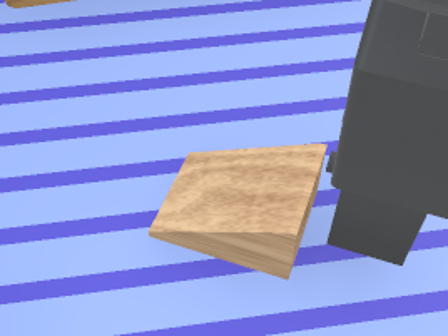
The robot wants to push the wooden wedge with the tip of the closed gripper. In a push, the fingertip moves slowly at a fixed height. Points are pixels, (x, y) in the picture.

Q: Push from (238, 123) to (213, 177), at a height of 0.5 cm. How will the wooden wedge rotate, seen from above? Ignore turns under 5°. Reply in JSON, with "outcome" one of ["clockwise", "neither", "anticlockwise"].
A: {"outcome": "anticlockwise"}

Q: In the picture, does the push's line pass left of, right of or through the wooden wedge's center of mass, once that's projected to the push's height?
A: Left of it

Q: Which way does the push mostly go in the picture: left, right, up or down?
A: down
